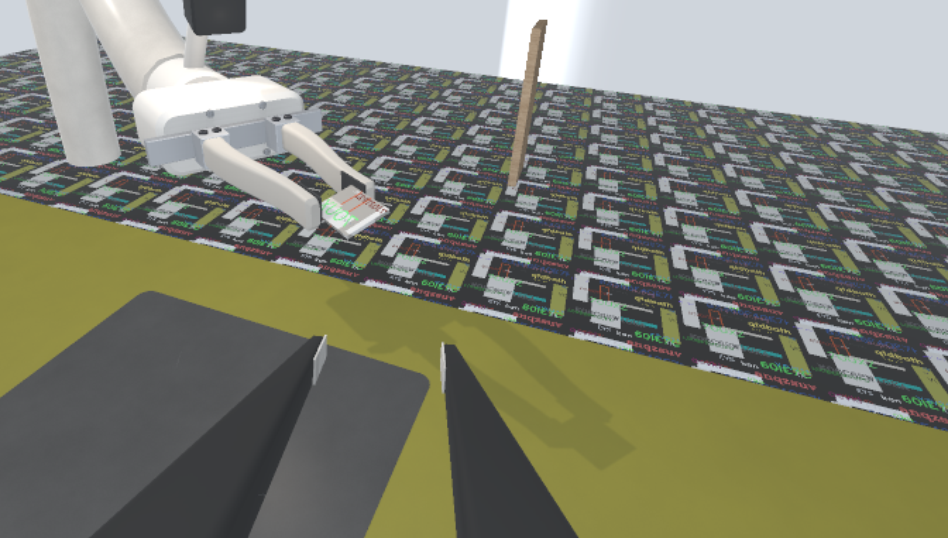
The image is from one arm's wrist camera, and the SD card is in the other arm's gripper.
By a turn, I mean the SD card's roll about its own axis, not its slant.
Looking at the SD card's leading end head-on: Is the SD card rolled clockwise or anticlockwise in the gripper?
anticlockwise
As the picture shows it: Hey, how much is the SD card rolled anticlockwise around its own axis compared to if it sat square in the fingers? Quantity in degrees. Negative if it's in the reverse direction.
16
